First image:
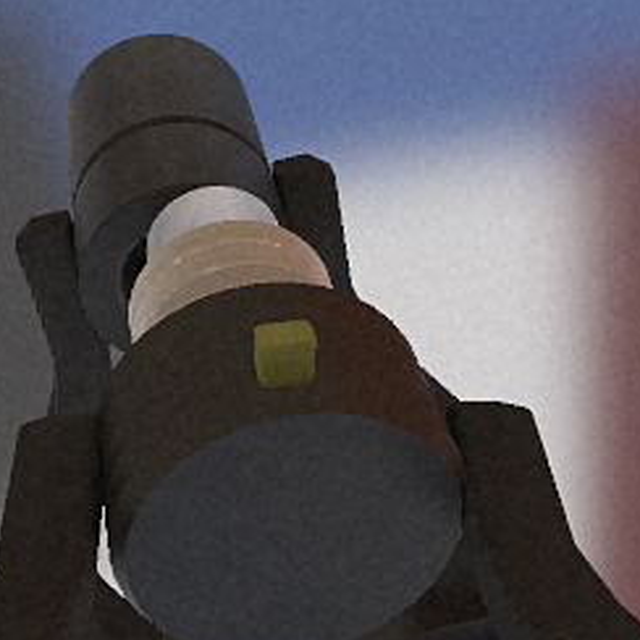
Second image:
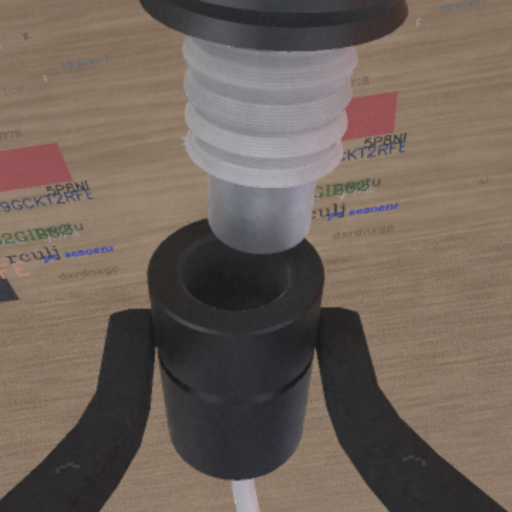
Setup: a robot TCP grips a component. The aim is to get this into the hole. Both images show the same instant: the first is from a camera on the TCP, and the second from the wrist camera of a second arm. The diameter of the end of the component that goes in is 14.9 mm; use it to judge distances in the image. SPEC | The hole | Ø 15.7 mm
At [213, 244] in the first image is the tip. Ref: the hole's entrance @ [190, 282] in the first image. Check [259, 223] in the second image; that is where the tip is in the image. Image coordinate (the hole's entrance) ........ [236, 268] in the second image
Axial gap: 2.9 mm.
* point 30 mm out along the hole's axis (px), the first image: [224, 461]
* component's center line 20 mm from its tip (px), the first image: [242, 351]
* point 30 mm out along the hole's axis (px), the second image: [236, 62]
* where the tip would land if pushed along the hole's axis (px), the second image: [258, 238]
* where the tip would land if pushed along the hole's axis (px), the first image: [210, 230]

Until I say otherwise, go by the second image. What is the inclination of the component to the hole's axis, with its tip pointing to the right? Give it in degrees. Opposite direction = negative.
-1

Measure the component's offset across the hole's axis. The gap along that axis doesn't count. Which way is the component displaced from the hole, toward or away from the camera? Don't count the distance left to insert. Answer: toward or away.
away

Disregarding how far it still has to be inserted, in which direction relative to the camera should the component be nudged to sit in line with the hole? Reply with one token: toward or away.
toward

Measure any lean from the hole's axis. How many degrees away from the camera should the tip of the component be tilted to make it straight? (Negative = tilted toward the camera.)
2°

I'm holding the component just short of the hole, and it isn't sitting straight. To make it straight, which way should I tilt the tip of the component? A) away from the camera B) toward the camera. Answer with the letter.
A
